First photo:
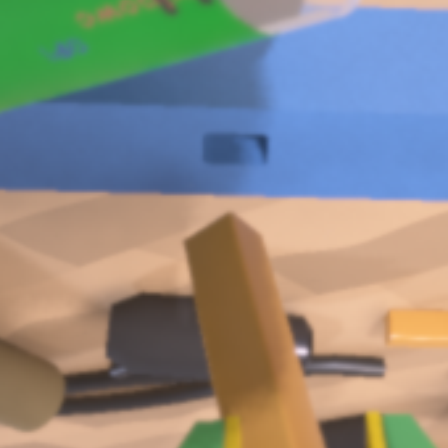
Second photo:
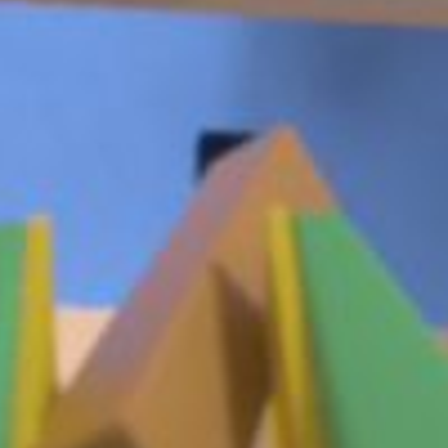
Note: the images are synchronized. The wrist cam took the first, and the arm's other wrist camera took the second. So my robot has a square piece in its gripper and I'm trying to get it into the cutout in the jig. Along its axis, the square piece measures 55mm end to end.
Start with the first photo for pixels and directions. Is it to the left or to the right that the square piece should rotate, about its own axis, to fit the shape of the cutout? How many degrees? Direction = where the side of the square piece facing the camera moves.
right, 34°

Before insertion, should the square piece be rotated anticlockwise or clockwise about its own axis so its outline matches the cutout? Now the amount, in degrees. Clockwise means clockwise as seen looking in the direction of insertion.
clockwise, 34°

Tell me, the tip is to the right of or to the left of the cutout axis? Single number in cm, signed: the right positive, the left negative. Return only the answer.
-0.13

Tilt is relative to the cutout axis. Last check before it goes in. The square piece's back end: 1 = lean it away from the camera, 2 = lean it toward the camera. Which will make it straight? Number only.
1

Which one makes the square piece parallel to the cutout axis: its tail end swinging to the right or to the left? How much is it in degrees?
left, 13°

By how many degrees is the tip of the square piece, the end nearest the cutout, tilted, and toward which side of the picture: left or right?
13° to the left

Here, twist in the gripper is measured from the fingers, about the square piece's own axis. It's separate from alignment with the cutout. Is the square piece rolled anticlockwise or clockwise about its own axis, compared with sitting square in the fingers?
anticlockwise
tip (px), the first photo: [222, 237]
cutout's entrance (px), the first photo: [235, 149]
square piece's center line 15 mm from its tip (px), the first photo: [247, 336]
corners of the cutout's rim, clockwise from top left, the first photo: [202, 132], [269, 134], [267, 165], [203, 164]
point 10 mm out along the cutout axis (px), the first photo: [233, 217]
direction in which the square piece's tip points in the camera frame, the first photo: [-0.25, -0.64, 0.72]
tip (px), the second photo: [272, 186]
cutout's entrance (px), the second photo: [244, 183]
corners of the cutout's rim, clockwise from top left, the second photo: [196, 128], [295, 133], [293, 239], [192, 234]
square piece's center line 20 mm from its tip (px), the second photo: [231, 270]
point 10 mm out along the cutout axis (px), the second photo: [254, 184]
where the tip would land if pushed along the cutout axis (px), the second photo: [258, 183]
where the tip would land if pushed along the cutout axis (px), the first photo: [226, 149]
